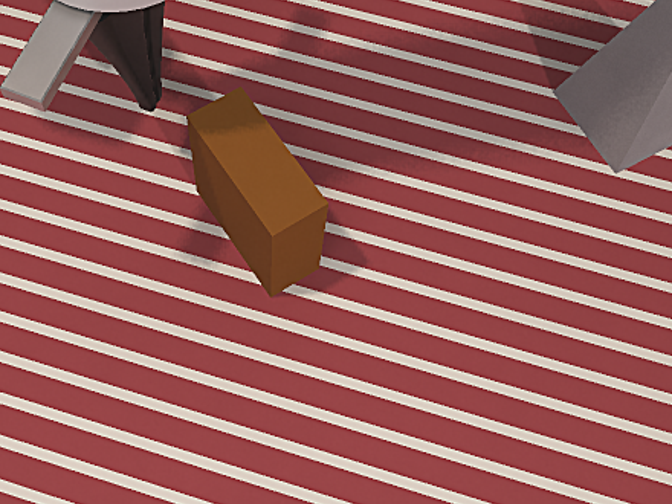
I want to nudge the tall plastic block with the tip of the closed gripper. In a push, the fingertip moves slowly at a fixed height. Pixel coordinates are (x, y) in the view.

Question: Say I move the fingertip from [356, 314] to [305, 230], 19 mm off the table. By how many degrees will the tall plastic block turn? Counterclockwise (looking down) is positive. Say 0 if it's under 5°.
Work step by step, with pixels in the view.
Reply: In the view, it goes mostly up.
The center of mass is at [256, 196]. Projected to the push's height, it's at [256, 210].
The push's line passes right of the center of mass.
Pushing up, right of the center of mass, turns it counterclockwise.
Answer: 14
